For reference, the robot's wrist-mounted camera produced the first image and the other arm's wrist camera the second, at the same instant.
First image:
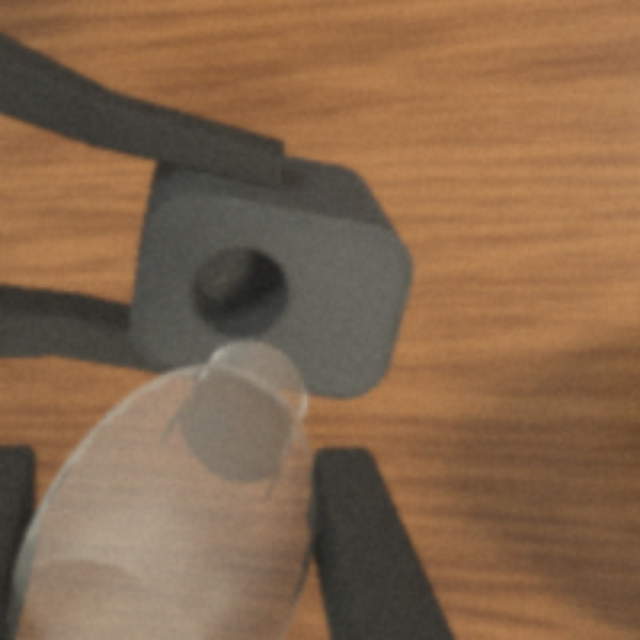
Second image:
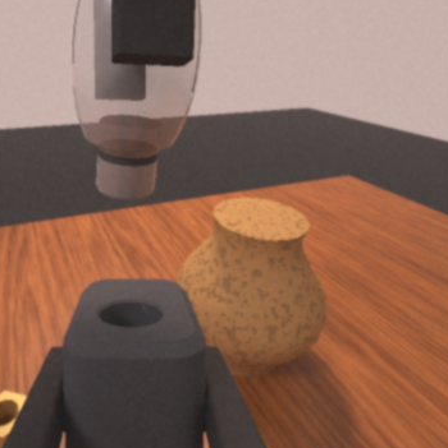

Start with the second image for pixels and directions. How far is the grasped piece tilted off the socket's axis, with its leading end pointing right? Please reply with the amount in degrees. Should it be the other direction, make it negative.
-4.4
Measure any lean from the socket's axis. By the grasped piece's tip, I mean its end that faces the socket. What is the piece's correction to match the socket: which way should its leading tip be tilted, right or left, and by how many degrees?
Right, 4.4 degrees
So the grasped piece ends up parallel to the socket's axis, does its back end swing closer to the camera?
no
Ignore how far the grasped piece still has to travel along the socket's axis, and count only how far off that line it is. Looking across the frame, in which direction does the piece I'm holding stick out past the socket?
To the left.
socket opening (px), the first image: (240, 294)
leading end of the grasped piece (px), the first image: (256, 388)
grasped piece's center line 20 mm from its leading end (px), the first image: (194, 504)
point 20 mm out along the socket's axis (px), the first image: (251, 370)
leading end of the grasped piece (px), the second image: (125, 187)
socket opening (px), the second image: (131, 311)
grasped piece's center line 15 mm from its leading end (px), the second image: (131, 113)
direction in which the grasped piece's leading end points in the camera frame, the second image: [-0.08, 0.91, 0.41]
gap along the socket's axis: 25.8 mm
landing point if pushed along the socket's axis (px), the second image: (125, 312)
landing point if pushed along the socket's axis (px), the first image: (241, 286)
